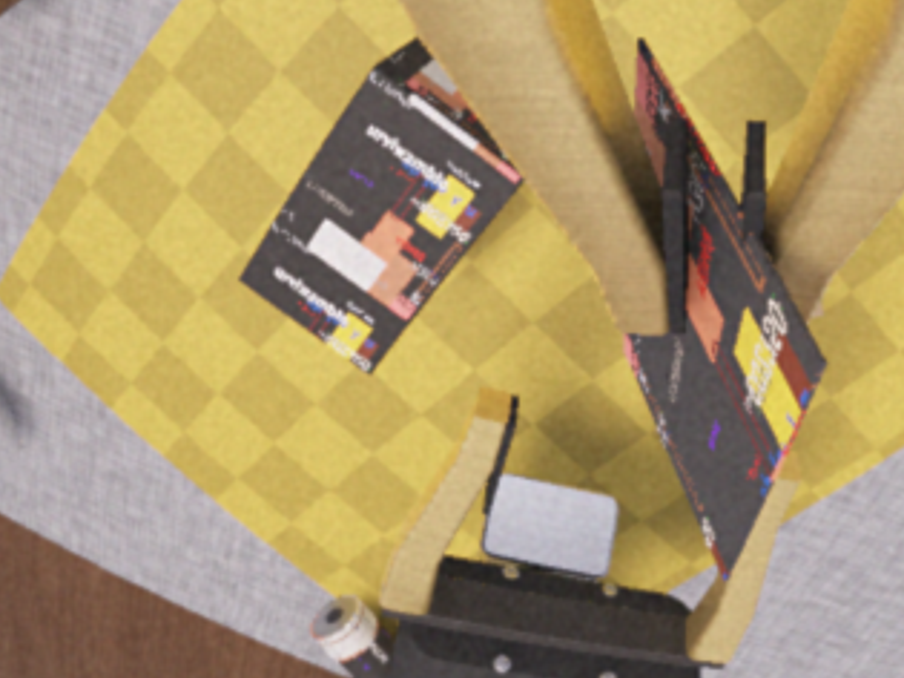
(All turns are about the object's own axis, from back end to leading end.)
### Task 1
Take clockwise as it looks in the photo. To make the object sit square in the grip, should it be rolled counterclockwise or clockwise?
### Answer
Clockwise

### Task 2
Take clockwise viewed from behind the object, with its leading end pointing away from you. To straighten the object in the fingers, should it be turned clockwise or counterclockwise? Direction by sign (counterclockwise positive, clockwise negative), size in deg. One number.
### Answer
-25
